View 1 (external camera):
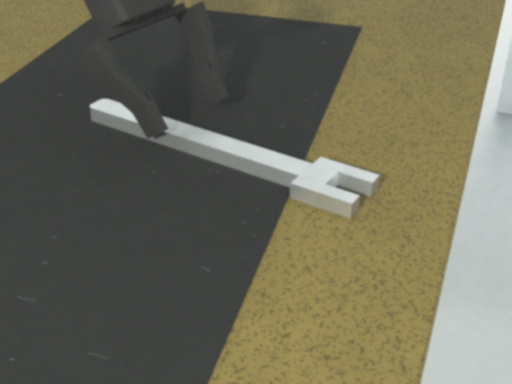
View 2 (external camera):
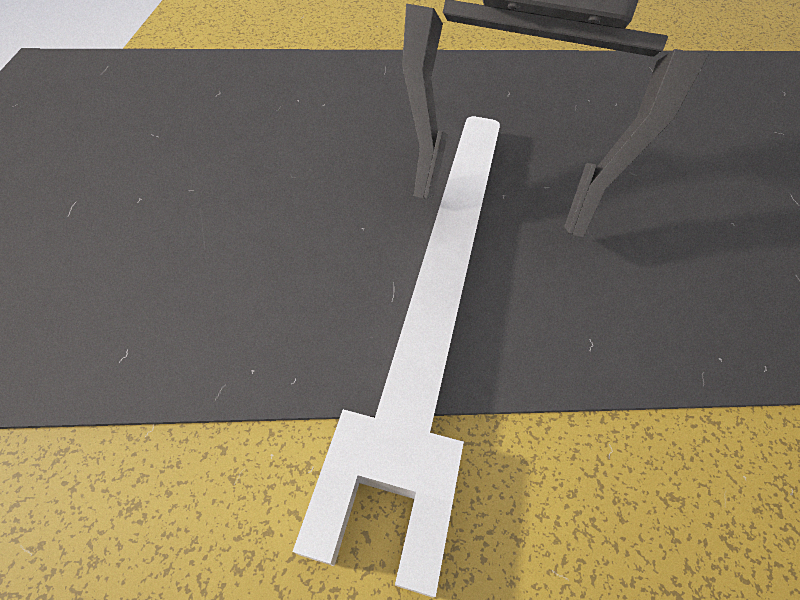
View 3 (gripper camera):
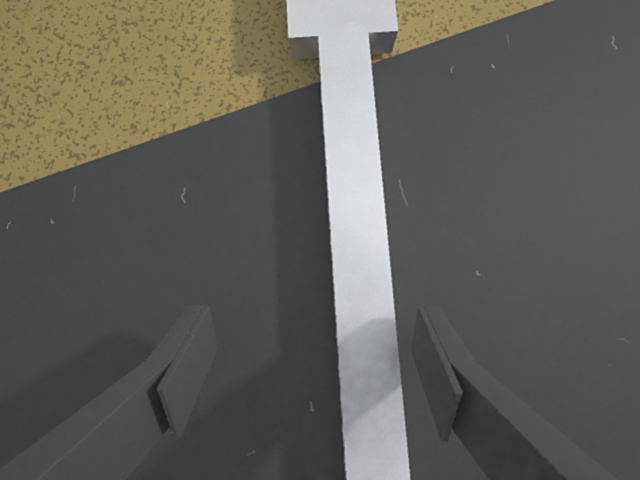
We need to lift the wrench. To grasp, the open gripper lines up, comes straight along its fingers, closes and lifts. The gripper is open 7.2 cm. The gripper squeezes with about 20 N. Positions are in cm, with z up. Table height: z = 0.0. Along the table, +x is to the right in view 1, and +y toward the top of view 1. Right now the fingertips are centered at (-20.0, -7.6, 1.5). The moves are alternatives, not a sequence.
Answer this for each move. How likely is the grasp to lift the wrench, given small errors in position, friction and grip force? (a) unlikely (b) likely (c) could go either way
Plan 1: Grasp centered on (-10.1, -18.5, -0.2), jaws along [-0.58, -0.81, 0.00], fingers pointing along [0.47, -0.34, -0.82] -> a
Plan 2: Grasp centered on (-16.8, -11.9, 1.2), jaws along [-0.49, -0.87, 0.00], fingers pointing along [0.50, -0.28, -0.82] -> b
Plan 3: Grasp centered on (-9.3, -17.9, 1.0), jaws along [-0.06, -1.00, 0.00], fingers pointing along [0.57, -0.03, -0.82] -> a
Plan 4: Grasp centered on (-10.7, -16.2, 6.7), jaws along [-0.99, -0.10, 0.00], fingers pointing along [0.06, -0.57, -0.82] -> a
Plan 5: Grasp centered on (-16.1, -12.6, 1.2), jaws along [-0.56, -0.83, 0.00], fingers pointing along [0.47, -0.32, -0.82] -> b
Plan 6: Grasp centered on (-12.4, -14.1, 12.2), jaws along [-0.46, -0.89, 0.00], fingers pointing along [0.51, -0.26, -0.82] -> a
